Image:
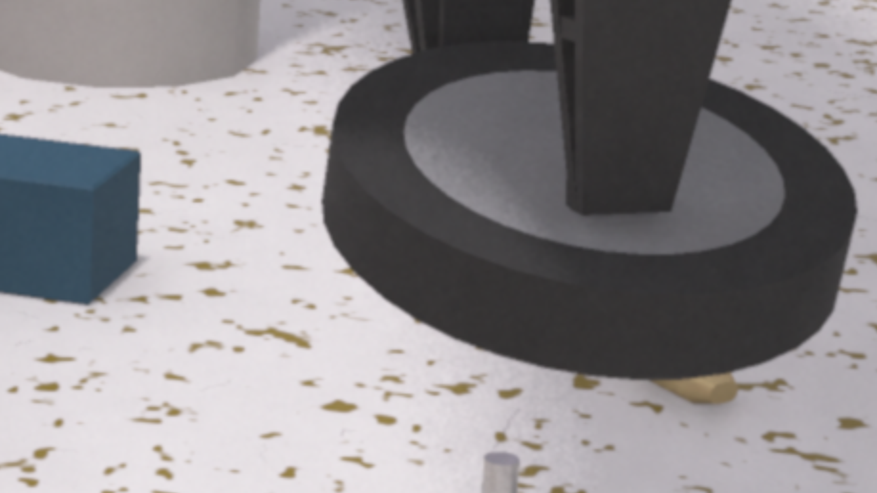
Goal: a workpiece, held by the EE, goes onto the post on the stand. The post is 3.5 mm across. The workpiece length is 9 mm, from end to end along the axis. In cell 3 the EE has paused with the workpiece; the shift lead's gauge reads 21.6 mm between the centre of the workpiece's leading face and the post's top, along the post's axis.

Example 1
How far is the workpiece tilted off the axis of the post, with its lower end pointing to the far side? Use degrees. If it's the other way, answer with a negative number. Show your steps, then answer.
If it were straight, the workpiece would be seen about 73° from end-on
It's seen about 62° from end-on
Its back end leans 73 - 62 = 11° to the near side, so its lower end points to the far side
Final answer: 11

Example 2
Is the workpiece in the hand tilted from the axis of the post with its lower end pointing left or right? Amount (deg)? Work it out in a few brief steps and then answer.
Lower end at (577, 241)
10 mm back along its center line: (595, 149)
If it were straight, that would be at (585, 140)
The difference has a component of 9.9 px right
At about 10.65 px/mm, that's 9.9 / 10.65 = 0.9 mm
Its back end leans asin(0.9 / 10) = 5° that way, so its lower end points left
Final answer: 5 degrees left

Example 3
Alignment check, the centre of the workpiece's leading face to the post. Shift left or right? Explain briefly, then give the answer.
Lower end at (577, 241), post at (501, 458)
Gap along the axis ≈ 21.6 mm
Pushed straight on, it lands at (561, 453)
Its miss has a component of 58.7 px right
Scale that way ≈ 10.35 px/mm
Offset = 58.7 / 10.35 = 5.7 mm
Final answer: left

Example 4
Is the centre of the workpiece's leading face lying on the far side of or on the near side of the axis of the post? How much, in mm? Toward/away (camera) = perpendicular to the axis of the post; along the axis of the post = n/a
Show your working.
Lower end at (577, 241), post at (501, 458)
Gap along the axis ≈ 21.6 mm
Pushed straight on, it lands at (561, 453)
Its miss has a component of 10.9 px to the far side
Scale that way ≈ 3.89 px/mm
Offset = 10.9 / 3.89 = 2.8 mm
Final answer: 2.8 mm to the far side

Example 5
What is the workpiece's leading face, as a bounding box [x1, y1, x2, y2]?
[320, 121, 836, 385]

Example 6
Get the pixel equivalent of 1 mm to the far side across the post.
3.9

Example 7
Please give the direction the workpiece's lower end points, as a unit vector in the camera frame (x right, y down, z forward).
[-0.12, 0.90, 0.41]
